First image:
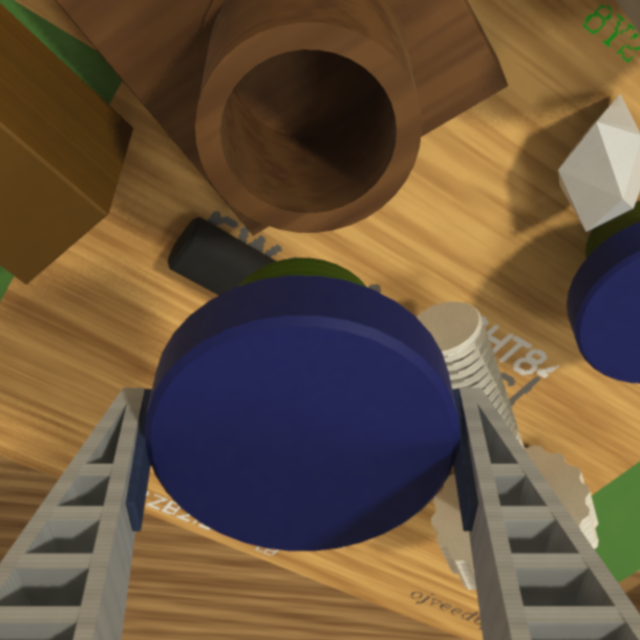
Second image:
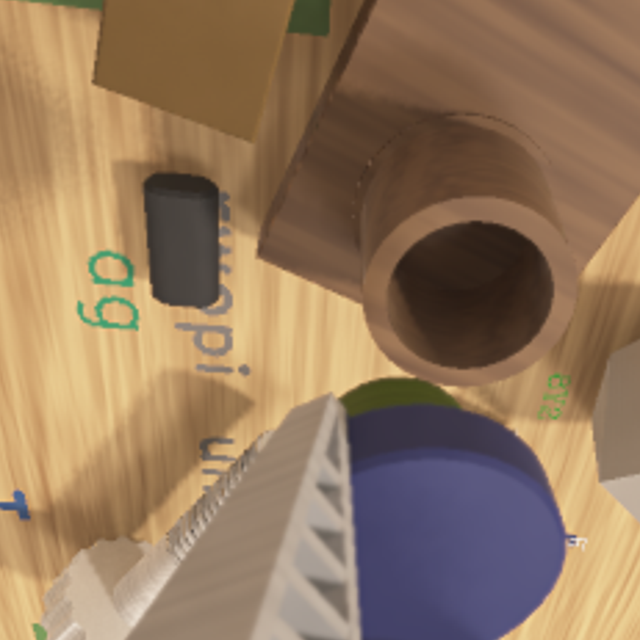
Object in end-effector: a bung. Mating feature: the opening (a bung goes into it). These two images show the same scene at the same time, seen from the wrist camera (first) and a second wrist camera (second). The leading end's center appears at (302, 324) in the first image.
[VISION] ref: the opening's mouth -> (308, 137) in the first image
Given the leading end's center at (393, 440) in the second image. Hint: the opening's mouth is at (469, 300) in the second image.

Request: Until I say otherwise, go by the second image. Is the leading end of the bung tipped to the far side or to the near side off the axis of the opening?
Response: Far side
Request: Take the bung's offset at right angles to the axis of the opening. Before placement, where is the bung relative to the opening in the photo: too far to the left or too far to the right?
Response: It's too far to the left.
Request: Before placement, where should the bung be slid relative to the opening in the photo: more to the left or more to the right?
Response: It should be slid more to the right.
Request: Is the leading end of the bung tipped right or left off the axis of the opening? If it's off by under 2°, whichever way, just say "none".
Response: Left
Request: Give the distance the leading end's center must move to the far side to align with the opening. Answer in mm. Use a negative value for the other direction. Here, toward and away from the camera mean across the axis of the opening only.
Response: -5.1
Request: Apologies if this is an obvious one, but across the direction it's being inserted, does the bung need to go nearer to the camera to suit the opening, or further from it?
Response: nearer
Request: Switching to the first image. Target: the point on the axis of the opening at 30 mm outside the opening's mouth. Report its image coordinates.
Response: (309, 230)
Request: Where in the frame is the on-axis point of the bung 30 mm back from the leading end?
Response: (301, 445)
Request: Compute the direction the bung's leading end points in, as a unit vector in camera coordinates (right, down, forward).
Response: [0.00, -0.63, 0.77]
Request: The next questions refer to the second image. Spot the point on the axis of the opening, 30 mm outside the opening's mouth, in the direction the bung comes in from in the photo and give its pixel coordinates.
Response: (486, 397)
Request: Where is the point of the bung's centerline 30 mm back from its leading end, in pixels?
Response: (414, 568)
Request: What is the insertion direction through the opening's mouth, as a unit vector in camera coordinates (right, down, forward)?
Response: [-0.04, -0.71, 0.70]
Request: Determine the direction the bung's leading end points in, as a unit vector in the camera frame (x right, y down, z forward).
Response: [-0.11, -0.68, 0.73]
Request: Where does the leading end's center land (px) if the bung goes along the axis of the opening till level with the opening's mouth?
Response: (388, 332)
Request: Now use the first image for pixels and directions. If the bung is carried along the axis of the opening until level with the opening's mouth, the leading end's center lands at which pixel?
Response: (302, 218)
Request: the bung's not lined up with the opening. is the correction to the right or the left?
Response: to the right
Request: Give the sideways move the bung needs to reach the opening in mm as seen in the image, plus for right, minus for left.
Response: +1.1 mm
